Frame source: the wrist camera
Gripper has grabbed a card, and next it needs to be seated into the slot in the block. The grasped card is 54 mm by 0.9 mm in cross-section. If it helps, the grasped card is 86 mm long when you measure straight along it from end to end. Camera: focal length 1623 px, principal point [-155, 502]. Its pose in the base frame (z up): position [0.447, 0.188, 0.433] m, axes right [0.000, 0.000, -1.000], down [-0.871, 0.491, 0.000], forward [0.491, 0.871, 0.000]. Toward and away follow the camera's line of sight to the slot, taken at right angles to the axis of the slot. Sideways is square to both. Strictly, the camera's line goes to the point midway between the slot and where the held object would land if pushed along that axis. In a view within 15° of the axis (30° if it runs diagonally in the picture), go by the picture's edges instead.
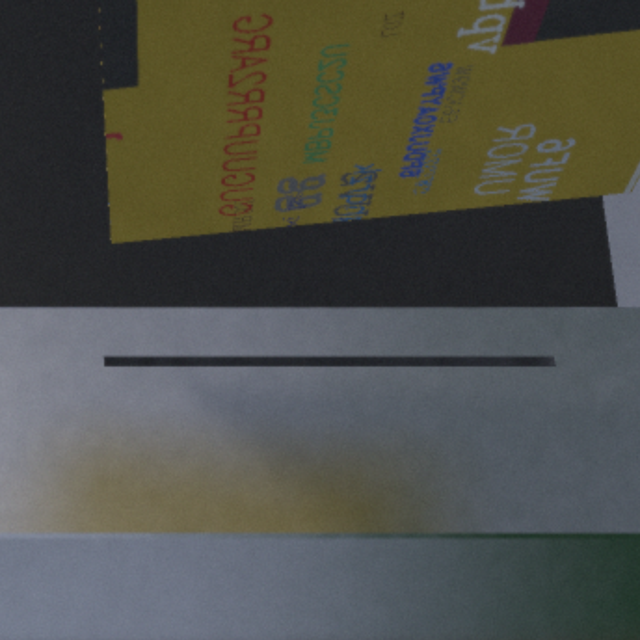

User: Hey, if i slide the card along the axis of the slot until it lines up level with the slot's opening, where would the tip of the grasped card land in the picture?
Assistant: [306, 349]
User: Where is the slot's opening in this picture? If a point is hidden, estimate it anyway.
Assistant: [329, 361]
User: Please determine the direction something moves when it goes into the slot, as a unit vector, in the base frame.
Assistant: [0.00, 1.00, 0.00]
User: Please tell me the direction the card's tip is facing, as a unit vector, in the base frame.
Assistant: [0.18, 0.97, -0.18]
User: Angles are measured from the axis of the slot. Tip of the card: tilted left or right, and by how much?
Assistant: Right by 4°
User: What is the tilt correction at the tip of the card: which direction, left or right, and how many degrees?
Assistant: Left, 4°
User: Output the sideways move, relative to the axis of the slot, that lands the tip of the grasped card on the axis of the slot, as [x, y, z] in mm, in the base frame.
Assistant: [-1.7, 0.0, -2.6]
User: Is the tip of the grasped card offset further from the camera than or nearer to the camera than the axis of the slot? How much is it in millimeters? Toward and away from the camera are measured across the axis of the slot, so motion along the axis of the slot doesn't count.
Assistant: Further, 0.3 mm
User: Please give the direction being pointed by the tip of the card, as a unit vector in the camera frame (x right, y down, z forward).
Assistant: [0.18, 0.32, 0.93]
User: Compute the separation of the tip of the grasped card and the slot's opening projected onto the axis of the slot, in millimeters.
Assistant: 25.3 mm
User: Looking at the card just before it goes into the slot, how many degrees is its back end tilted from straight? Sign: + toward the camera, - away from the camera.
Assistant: +14°
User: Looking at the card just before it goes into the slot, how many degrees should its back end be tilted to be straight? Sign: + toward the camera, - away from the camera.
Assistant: -14°
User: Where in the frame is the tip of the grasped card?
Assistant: [364, 215]
